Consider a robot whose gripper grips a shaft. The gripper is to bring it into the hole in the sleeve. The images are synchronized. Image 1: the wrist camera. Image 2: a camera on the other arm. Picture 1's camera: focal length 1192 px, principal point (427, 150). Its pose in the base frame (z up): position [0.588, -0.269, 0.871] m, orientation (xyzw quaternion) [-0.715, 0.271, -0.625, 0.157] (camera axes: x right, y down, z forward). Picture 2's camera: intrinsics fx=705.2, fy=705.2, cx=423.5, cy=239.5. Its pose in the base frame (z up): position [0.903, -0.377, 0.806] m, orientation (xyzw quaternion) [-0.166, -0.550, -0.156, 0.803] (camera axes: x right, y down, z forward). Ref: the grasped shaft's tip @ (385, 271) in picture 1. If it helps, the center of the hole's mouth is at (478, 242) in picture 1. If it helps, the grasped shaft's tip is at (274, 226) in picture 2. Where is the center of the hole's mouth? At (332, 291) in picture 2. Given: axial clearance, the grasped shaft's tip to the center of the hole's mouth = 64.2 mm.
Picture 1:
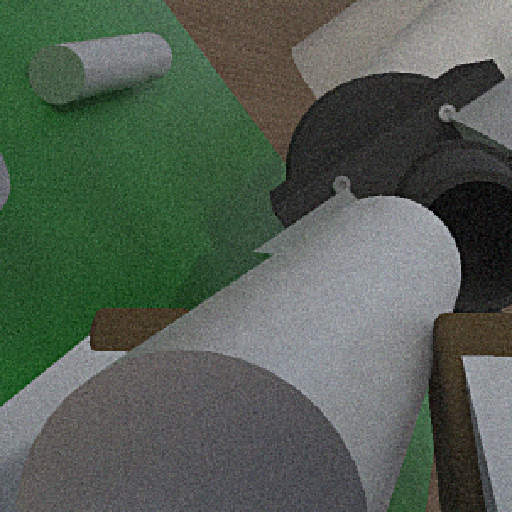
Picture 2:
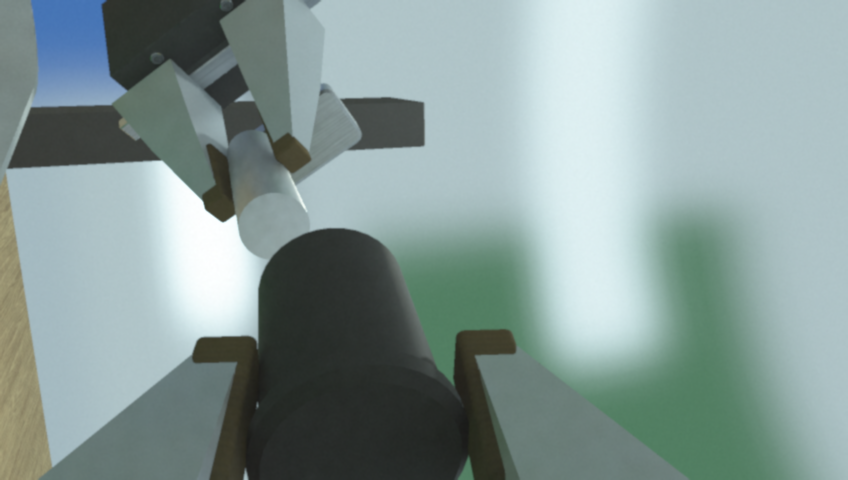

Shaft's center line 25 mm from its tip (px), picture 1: (356, 309)
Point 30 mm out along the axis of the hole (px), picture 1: (496, 277)
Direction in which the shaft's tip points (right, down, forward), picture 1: [0.08, -0.06, 1.00]
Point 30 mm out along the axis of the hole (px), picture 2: (319, 222)
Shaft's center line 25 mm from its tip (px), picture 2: (266, 200)
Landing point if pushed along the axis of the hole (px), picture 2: (281, 372)
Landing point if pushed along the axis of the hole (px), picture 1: (381, 196)
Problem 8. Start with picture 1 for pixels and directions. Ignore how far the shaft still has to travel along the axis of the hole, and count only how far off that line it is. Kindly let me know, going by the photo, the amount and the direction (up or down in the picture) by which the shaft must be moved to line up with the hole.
Down, 8 mm
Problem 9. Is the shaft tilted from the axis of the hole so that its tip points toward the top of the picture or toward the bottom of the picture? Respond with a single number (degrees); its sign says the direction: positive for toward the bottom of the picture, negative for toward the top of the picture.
2.9
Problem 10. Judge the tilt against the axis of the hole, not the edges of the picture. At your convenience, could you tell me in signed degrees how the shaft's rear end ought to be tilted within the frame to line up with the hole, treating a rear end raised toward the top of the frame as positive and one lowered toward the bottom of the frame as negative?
-2.9°
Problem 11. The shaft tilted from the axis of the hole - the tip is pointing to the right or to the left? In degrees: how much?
7.4° right
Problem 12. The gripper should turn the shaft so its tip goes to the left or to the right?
So the tip goes to the left.
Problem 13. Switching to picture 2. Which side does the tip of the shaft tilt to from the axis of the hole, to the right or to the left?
Right
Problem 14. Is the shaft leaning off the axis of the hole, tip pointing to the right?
Yes
